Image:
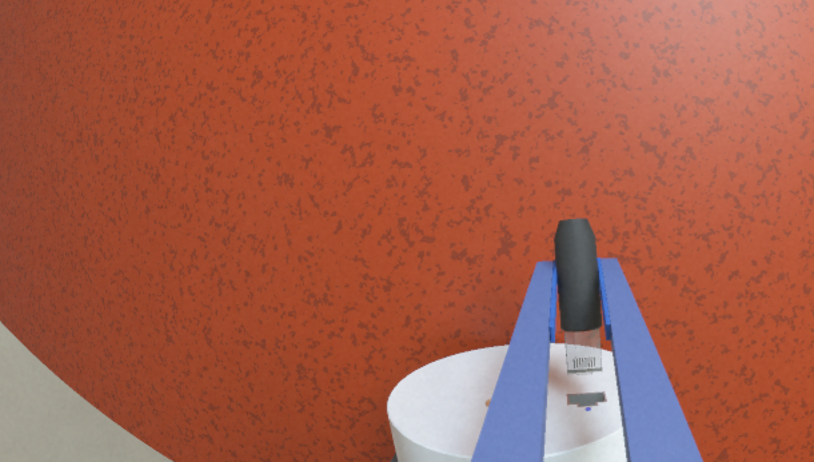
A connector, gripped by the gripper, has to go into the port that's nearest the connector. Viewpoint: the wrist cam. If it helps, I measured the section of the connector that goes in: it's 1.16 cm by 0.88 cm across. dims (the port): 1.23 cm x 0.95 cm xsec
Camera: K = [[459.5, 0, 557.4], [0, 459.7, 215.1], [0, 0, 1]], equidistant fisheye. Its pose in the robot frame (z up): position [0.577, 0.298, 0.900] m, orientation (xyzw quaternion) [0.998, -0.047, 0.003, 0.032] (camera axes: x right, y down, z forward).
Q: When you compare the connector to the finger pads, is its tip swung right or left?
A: right
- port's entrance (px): (586, 398)
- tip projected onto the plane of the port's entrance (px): (586, 398)
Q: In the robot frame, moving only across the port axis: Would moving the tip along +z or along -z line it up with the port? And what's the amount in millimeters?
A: +z, 0.1 mm
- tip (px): (584, 371)
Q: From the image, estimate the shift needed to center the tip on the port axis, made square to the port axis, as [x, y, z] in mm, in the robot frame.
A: [0.1, 0.0, 0.1]
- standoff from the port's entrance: 10.4 mm
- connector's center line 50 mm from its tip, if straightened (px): (576, 224)
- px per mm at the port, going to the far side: 1.3
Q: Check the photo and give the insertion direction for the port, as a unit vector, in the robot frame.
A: [-0.03, -1.00, 0.00]
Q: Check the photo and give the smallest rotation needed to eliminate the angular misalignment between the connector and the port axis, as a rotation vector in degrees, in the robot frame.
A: [9, 0, -1]
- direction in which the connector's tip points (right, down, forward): [0.08, 0.99, -0.09]
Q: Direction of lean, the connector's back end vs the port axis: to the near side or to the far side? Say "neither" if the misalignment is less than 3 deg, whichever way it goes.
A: far side
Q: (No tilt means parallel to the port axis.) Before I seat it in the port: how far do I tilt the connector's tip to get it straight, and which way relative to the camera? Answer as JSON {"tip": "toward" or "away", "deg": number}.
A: {"tip": "away", "deg": 9}
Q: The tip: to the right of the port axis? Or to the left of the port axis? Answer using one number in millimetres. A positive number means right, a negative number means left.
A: -0.1
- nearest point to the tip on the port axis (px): (585, 371)
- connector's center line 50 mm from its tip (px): (573, 224)
